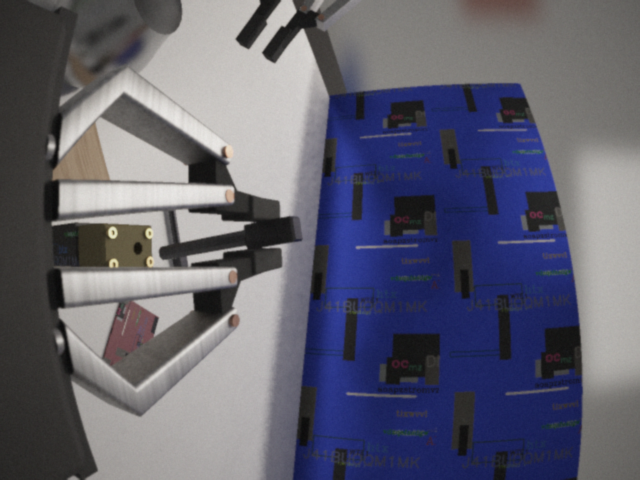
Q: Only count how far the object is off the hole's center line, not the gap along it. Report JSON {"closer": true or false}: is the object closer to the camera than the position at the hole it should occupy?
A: {"closer": true}
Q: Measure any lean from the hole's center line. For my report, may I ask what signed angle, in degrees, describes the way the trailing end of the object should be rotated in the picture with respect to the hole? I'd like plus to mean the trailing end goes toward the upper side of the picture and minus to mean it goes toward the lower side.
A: -7.0°
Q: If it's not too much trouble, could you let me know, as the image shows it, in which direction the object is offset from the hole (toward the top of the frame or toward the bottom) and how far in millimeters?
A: Toward the bottom of the frame, 3.1 mm
